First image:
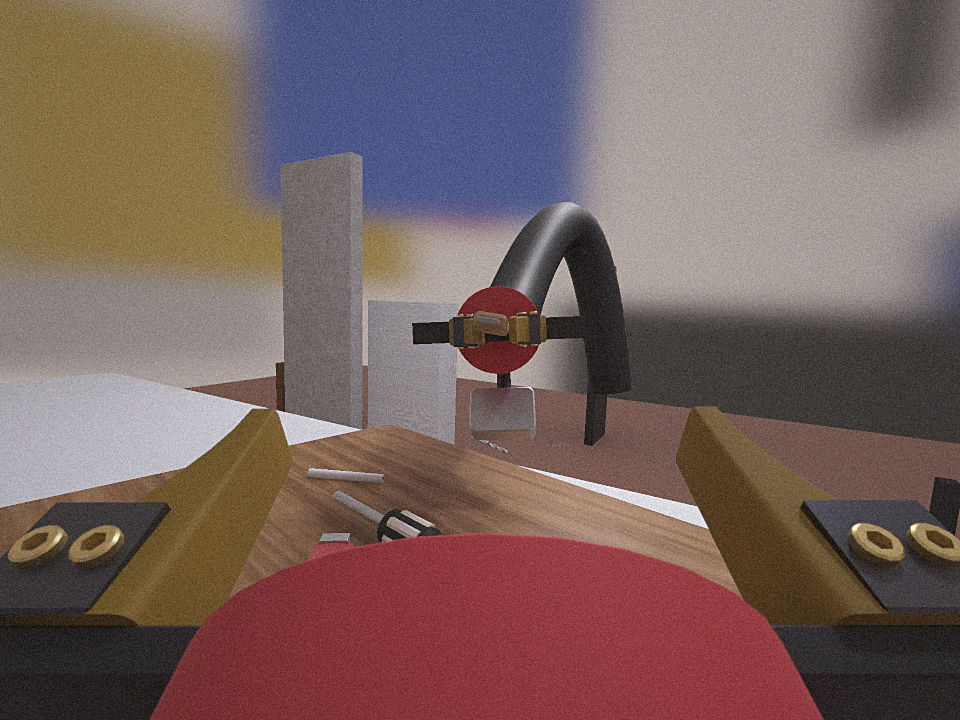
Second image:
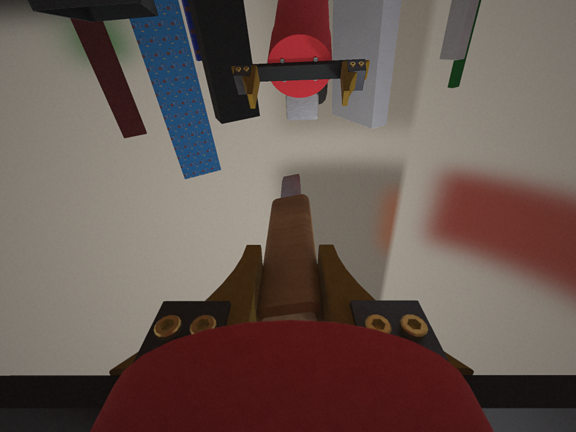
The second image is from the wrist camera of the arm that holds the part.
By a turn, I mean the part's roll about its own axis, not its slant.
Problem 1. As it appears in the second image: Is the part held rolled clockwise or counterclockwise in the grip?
counterclockwise
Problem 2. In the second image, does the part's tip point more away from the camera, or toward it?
away
